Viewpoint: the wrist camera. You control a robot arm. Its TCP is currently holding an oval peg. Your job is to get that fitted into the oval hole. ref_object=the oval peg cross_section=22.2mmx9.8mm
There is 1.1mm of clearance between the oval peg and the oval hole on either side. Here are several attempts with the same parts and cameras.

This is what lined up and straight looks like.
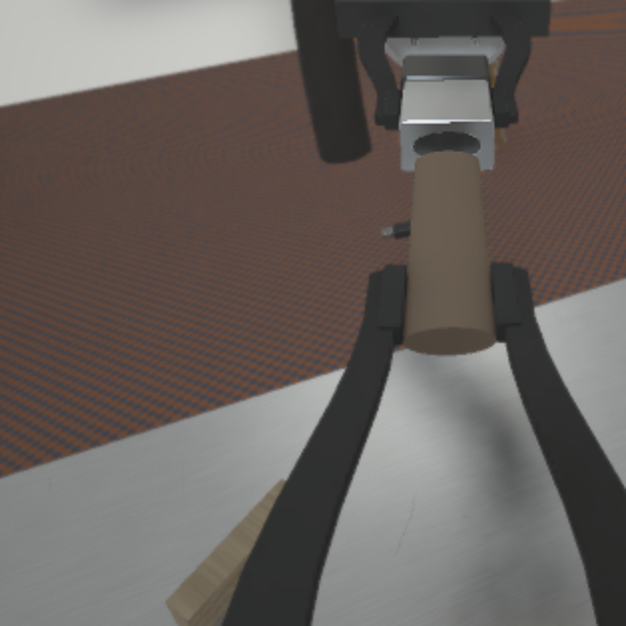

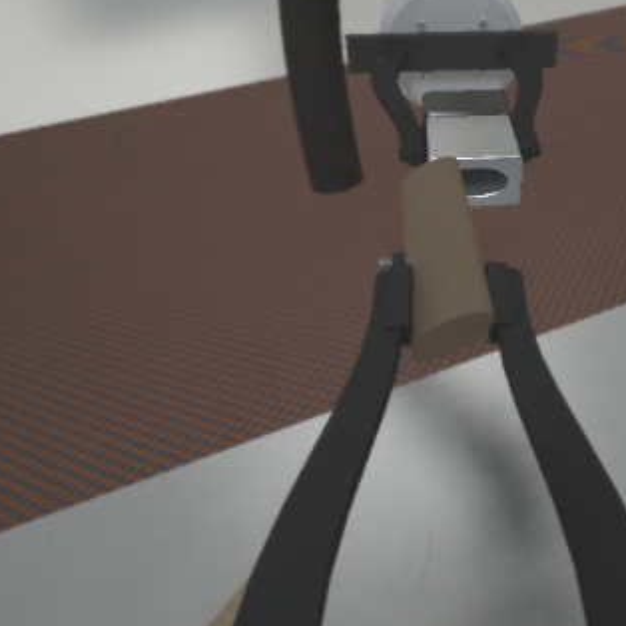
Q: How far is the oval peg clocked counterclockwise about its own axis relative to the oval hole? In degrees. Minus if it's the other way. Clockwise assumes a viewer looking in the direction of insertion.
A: 28.5
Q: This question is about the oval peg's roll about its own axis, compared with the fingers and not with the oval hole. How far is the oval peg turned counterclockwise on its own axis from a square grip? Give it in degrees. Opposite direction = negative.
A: 28.7
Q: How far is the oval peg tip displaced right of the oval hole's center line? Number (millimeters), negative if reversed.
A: -16
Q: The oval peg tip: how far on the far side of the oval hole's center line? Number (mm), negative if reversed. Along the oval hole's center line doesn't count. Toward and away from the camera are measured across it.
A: -9
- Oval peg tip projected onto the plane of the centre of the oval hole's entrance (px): [429, 166]

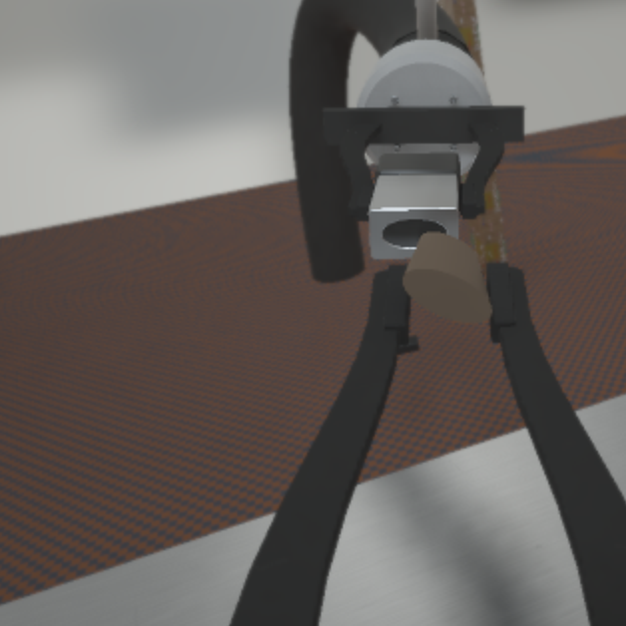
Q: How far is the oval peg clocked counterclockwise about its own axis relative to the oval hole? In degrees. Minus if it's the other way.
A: -24.7
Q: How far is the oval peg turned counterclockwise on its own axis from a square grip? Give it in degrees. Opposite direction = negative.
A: -24.8
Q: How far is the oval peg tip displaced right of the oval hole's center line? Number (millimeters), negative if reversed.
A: 13
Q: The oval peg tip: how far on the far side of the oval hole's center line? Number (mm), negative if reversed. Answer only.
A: -1
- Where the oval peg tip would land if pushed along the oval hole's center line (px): [448, 233]

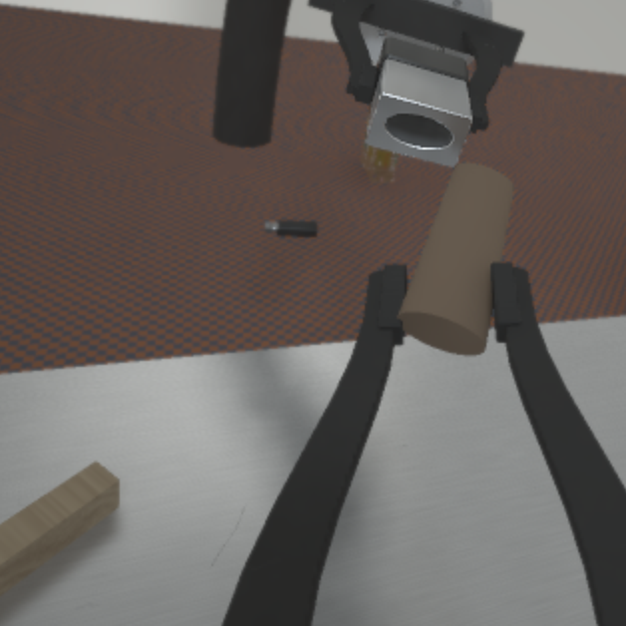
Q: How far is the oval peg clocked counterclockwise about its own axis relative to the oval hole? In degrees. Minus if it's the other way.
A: -0.1
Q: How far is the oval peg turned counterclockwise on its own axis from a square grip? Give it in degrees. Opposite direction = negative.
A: -19.1
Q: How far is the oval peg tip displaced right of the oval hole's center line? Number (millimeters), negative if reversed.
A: 21
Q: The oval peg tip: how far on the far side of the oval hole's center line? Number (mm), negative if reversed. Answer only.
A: 15
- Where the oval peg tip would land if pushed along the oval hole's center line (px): [481, 164]
